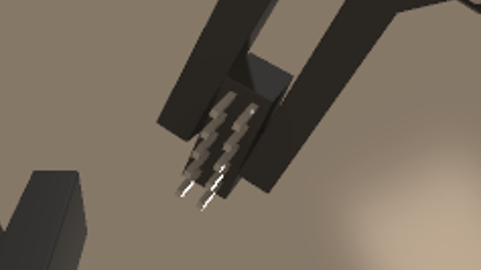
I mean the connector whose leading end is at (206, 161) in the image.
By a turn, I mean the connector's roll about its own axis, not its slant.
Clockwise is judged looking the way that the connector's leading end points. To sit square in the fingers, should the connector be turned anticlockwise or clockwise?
anticlockwise
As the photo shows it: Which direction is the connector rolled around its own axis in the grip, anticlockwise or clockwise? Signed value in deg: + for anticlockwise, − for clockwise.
5
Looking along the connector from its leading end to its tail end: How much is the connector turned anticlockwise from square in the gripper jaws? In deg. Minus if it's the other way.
5
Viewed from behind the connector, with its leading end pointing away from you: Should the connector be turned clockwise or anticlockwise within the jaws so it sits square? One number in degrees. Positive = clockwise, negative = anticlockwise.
-5
